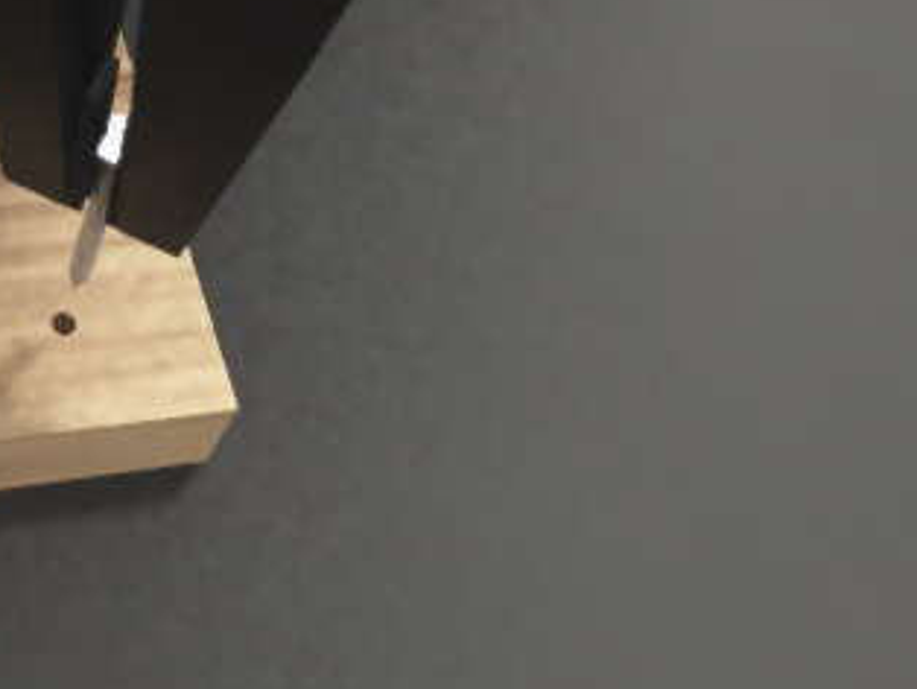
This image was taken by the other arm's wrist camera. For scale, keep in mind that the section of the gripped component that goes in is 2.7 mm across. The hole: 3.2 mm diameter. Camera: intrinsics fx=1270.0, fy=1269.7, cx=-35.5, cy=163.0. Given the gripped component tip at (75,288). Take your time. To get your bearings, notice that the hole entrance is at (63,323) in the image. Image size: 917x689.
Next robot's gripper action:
It's lined up and straight, so guide it straight in.
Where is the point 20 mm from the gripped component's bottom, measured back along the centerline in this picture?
(102,196)
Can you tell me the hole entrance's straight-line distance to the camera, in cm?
16.1 cm
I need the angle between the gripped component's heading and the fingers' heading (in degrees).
13
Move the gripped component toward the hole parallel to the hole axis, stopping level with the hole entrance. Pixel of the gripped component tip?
(64,324)
